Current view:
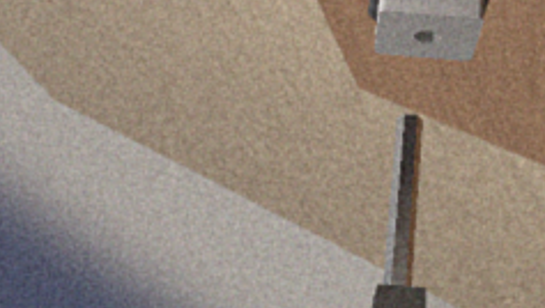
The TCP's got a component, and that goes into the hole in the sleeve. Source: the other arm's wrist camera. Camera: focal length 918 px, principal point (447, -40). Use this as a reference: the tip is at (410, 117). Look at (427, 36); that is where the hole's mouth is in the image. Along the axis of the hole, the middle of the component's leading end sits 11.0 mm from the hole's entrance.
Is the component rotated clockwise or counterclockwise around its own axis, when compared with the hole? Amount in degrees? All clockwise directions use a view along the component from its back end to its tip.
Can't tell exactly from this view: somewhere between 8 deg clockwise and 33 deg counterclockwise. I'd look again from closer, or from another side.
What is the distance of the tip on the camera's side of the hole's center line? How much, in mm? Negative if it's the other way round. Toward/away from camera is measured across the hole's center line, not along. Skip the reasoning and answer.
-3.7
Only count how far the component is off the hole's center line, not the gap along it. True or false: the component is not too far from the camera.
False
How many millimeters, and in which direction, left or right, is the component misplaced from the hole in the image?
1.8 mm, left
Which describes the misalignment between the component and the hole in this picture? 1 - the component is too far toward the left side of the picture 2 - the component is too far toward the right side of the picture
1
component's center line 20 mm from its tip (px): (399, 261)
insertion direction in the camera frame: [0.04, -0.86, 0.52]
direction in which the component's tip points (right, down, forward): [0.05, -0.87, 0.49]
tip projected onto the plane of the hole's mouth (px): (414, 47)
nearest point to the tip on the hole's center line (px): (423, 107)
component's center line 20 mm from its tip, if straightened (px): (401, 260)
